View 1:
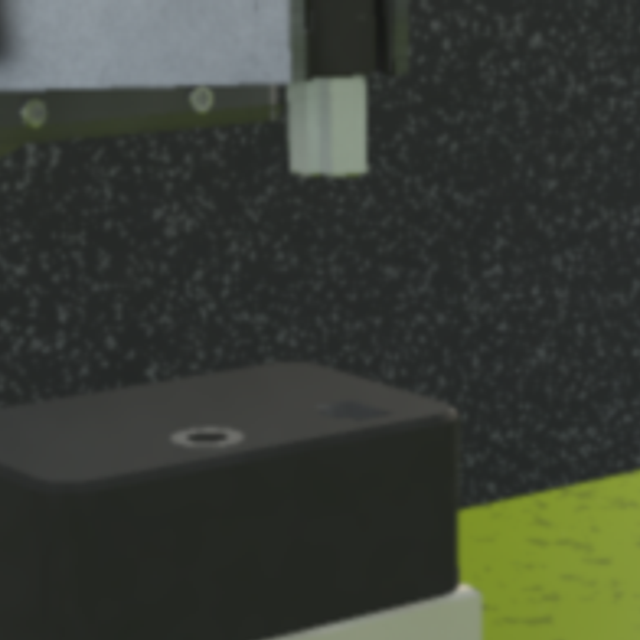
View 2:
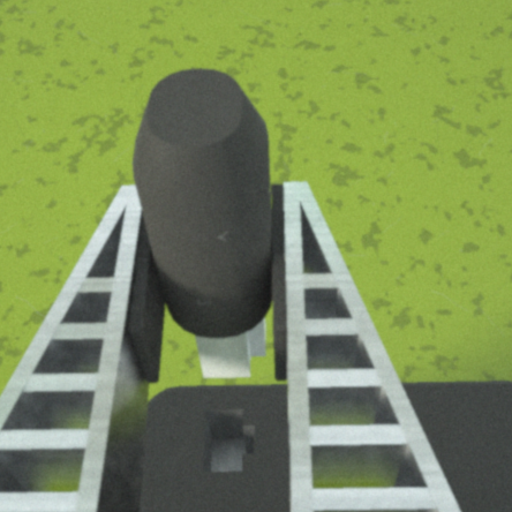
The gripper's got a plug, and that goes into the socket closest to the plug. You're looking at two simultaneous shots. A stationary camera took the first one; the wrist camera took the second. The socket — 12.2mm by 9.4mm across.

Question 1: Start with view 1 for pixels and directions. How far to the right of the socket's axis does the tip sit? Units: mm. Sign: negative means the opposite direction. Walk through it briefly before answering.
Tip at [328, 170], socket at [354, 410]
Gap along the axis ≈ 39.2 mm
Pushed straight in, it lands at [334, 412]
Its miss has a component of 20.3 px to the left
Scale that way ≈ 6.04 px/mm
Offset = 20.3 / 6.04 = 3.4 mm
Answer: -3.4
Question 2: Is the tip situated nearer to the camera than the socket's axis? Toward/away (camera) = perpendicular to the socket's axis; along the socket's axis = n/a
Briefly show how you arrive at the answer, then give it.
View 1: tip at [328, 170], socket at [354, 410]
View 2: tip at [228, 342], socket at [223, 439]
Let g be the gap along the axis, d the offset away from view 1's camera, and s the offset to the right in view 1
s ≈ -3.4 mm
In view 1 it looks 37.7 mm out along the axis: 0.97 g + 0.24 d = 37.7
In view 2 it looks 3.4 mm across the axis (right is positive): -0.74 d - 0.67 s = 3.4
Solving: g = 39.2 mm, d = -1.5 mm
Answer: Yes
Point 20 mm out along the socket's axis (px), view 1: [352, 289]
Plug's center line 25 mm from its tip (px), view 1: [324, 6]
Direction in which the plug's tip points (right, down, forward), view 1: [-0.01, 0.92, 0.39]
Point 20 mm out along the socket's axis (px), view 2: [214, 394]
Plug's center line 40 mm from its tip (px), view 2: [201, 153]
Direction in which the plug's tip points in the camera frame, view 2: [0.03, 0.58, 0.81]
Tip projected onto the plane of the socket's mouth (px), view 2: [242, 443]
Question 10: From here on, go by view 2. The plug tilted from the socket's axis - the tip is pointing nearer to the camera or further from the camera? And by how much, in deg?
0°
